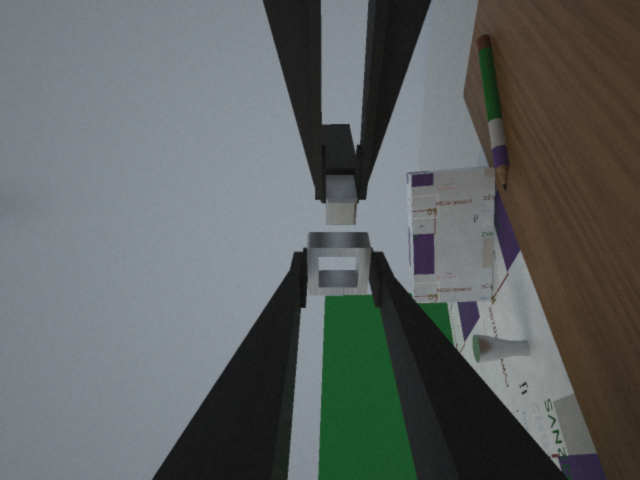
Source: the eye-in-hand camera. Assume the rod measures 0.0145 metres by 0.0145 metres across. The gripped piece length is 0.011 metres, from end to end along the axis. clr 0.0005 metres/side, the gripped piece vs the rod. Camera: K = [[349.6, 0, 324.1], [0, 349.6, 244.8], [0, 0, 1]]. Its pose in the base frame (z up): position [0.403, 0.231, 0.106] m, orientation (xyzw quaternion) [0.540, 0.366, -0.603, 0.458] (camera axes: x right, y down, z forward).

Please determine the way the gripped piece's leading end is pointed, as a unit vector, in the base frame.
[-0.81, -0.57, 0.10]

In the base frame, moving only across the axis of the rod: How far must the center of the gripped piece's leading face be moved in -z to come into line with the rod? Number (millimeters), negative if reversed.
3.3

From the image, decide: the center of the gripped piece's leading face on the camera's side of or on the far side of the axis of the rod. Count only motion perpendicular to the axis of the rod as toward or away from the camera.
Far side

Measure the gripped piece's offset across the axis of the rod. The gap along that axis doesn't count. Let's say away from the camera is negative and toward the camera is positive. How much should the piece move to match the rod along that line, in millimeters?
+3.0 mm

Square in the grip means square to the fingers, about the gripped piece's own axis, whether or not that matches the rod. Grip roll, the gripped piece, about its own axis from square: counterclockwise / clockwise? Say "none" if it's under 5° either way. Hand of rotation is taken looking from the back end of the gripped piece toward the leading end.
none

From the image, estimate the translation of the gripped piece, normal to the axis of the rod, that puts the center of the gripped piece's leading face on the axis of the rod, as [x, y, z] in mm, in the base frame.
[-1.9, 2.2, -3.3]

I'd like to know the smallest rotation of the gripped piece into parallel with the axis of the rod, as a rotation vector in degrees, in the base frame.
[0, 0, 0]

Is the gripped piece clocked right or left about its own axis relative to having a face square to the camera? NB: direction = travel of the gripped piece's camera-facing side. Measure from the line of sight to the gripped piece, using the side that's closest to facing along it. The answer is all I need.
Right

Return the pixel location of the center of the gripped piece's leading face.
(337, 255)

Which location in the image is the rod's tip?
(341, 213)

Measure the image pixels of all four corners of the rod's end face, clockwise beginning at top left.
(329, 203), (354, 203), (353, 224), (329, 224)

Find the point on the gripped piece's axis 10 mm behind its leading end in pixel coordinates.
(338, 271)

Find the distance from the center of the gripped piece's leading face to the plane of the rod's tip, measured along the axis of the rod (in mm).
27.9 mm

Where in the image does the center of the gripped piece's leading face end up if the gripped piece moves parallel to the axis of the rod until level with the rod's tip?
(335, 219)

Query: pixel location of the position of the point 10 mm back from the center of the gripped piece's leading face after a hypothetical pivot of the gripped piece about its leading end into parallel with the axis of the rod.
(338, 271)
